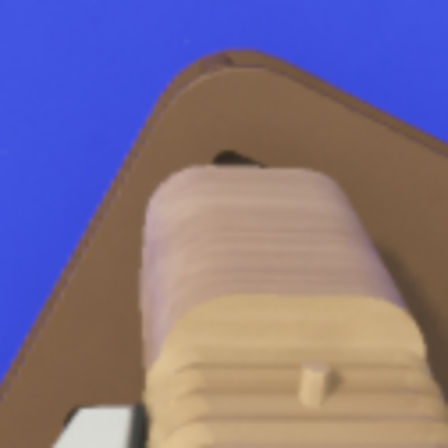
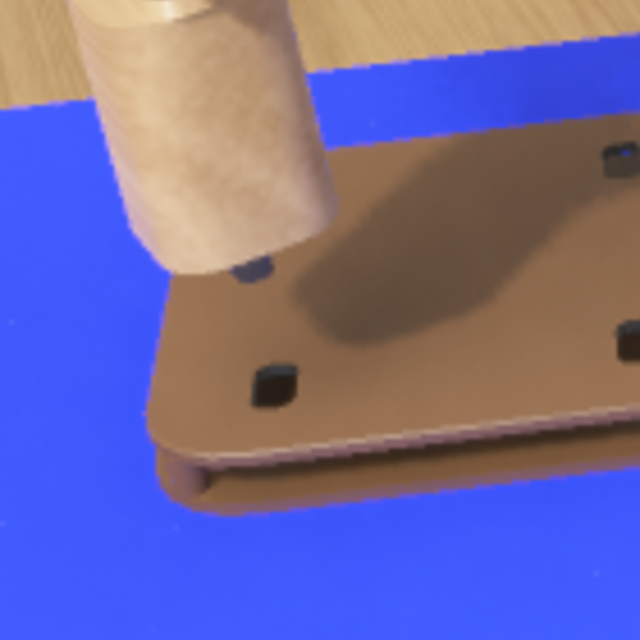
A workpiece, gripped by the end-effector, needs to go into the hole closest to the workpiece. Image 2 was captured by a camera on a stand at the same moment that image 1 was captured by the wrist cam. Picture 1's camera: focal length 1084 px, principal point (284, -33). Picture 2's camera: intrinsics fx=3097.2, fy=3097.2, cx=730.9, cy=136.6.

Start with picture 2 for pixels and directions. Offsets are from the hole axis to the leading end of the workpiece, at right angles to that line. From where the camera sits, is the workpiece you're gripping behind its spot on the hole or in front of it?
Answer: In front
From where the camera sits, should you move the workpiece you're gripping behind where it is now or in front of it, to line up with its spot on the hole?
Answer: Behind
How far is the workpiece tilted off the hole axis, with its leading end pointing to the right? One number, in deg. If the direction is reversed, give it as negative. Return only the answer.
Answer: +4
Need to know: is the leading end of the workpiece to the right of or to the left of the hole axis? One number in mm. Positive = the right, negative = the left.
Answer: -0.5
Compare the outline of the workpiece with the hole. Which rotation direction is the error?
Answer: Counterclockwise
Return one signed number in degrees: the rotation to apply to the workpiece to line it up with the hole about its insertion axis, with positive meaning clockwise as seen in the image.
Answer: 23
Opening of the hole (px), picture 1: (245, 177)
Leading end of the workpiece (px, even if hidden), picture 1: (240, 230)
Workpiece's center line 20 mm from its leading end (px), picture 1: (261, 306)
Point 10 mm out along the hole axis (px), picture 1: (251, 208)
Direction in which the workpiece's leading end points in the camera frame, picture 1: [-0.16, -0.19, 0.97]
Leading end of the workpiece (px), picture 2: (247, 266)
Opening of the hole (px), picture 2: (274, 385)
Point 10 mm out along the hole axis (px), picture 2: (261, 317)
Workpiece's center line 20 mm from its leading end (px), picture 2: (209, 122)
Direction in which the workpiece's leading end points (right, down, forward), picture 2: [0.17, 0.89, 0.43]
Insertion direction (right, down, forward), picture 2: [0.10, 0.89, 0.45]
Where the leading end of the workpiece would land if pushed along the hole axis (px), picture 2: (272, 396)
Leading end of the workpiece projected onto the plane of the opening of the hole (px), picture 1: (231, 170)
